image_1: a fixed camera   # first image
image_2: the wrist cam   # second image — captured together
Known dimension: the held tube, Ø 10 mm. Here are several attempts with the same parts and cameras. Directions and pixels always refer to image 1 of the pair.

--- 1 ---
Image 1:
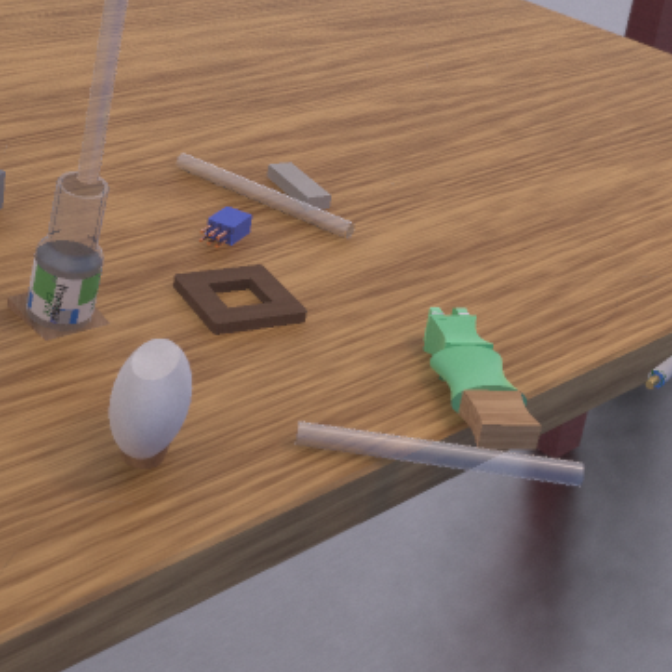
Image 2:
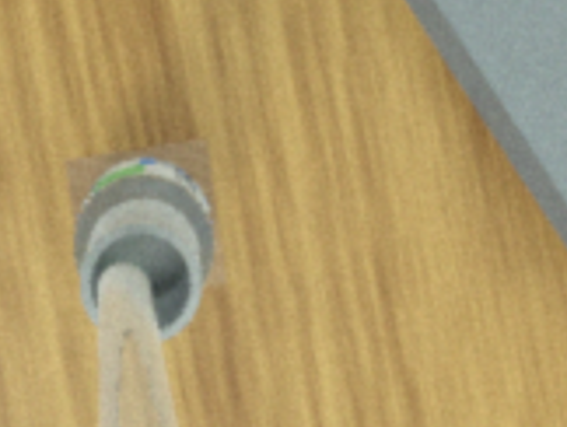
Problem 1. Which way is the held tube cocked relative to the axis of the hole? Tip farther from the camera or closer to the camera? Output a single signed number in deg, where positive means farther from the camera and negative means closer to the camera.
-3
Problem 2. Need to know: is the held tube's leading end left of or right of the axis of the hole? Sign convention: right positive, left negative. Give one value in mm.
1
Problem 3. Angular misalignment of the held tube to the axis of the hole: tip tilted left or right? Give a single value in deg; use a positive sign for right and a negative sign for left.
1
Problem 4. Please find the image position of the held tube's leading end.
(87, 178)
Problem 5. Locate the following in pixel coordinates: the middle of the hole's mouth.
(83, 184)
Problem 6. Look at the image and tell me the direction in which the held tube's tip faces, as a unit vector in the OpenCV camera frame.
[-0.19, 0.89, 0.41]

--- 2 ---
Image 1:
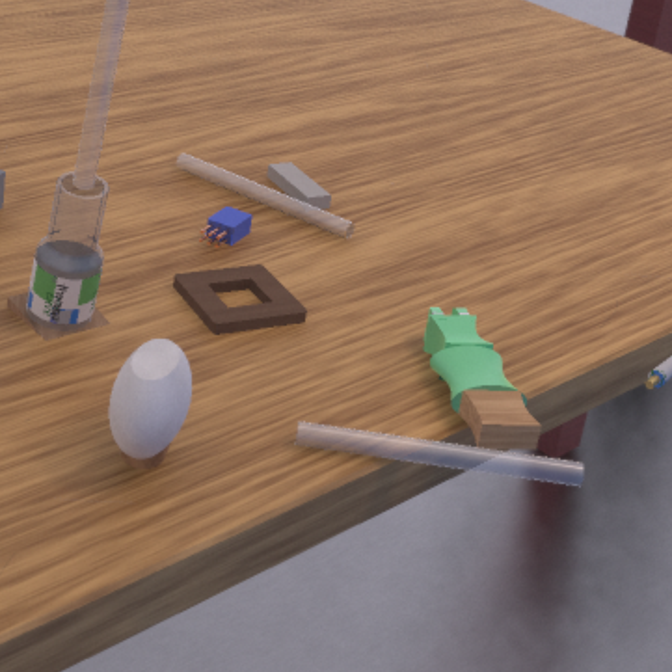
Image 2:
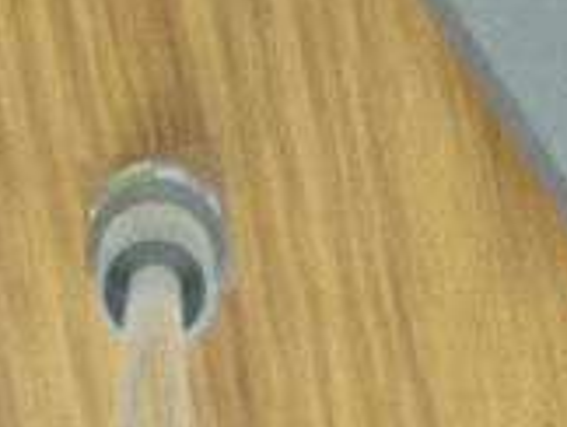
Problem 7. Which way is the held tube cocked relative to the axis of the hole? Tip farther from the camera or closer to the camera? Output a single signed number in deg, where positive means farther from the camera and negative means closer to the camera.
0
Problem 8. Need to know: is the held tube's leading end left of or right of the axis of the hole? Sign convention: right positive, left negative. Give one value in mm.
0
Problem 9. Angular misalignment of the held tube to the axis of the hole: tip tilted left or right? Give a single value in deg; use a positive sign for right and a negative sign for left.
0
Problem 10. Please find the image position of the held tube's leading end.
(83, 184)
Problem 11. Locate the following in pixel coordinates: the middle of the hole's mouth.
(83, 184)
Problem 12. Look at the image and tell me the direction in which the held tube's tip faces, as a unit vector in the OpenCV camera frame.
[-0.21, 0.87, 0.45]

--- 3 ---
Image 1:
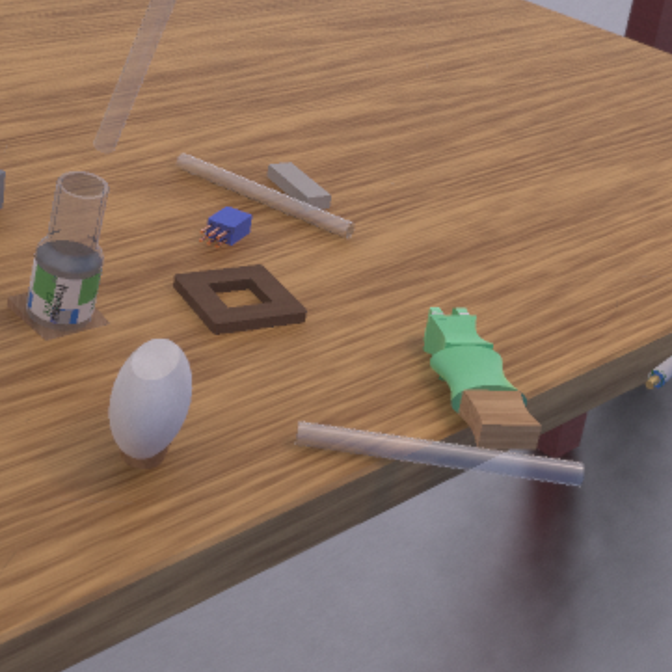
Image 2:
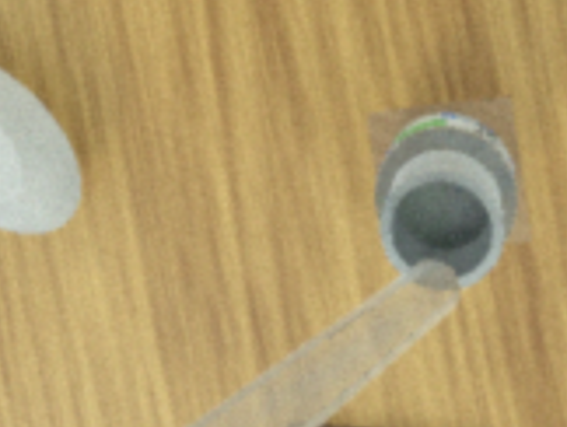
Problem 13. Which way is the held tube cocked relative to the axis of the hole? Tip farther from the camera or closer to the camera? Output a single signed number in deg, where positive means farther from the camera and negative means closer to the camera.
13
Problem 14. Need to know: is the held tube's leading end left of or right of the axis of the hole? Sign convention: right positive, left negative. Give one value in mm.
6
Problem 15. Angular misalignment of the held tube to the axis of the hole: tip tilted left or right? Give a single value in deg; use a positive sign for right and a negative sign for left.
-8
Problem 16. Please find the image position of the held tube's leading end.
(104, 145)
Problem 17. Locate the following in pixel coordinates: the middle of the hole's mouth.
(83, 184)
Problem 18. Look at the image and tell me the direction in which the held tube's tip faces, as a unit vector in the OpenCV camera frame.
[-0.35, 0.71, 0.62]

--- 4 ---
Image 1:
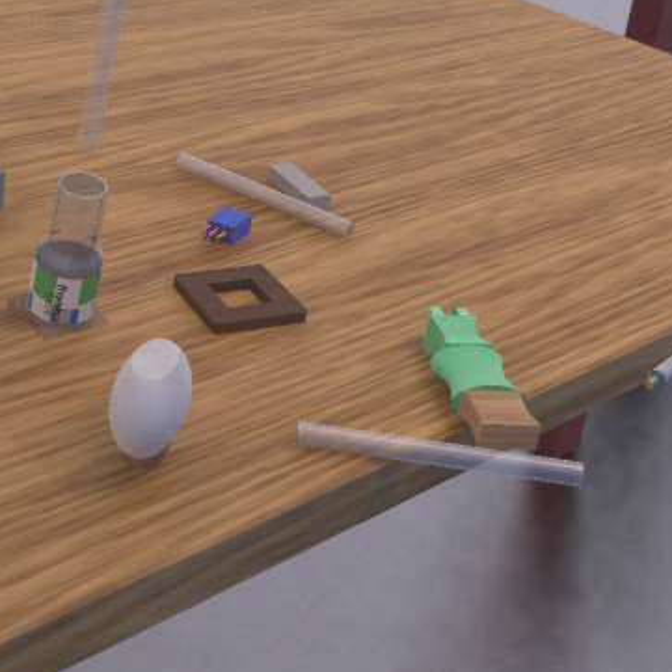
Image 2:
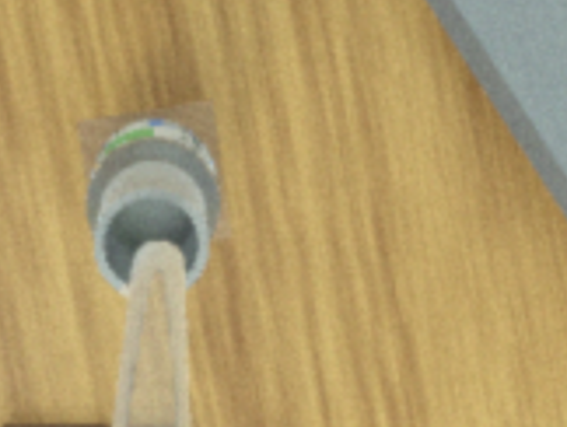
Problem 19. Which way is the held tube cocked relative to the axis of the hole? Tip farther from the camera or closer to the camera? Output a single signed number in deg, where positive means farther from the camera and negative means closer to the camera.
0
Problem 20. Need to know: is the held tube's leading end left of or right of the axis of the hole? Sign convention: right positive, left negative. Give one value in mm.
-1
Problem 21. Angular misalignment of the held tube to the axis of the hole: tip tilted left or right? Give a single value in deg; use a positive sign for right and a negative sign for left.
0
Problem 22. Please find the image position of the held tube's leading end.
(87, 145)
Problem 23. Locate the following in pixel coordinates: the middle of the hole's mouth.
(83, 184)
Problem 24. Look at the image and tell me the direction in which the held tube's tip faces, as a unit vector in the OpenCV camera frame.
[-0.21, 0.86, 0.46]

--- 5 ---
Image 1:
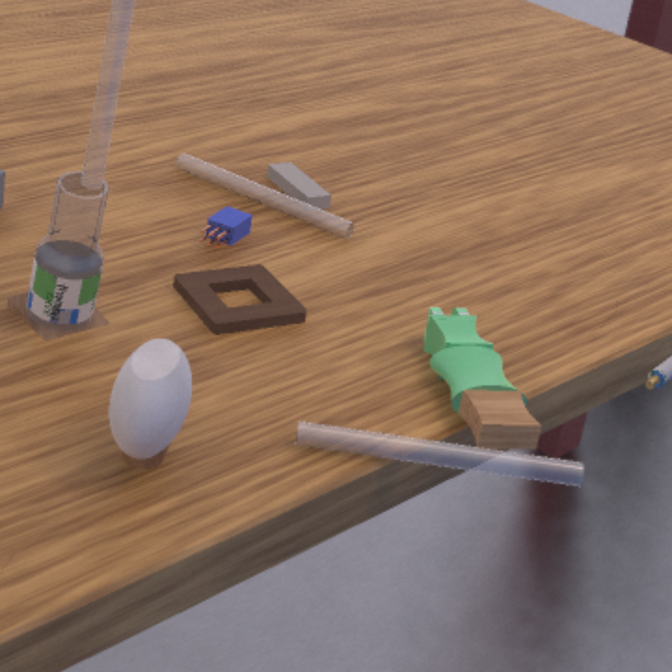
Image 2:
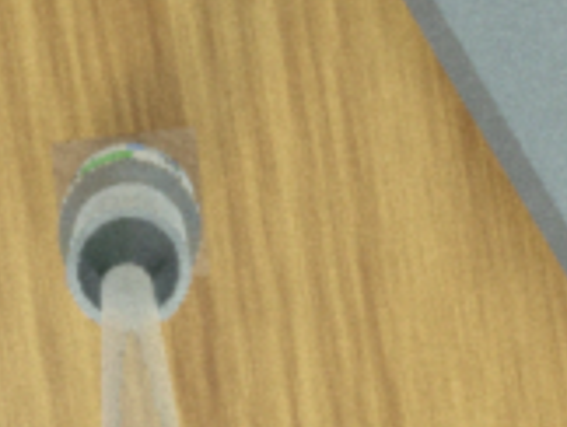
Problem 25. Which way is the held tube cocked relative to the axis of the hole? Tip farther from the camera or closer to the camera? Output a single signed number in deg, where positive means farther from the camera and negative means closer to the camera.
-1
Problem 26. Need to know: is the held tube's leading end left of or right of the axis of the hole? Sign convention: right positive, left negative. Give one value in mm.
4
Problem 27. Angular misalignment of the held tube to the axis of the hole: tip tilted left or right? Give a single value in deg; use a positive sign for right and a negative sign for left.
1
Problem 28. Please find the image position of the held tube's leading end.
(91, 183)
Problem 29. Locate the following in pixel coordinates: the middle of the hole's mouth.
(83, 184)
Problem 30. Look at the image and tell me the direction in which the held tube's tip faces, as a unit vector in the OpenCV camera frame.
[-0.20, 0.88, 0.43]
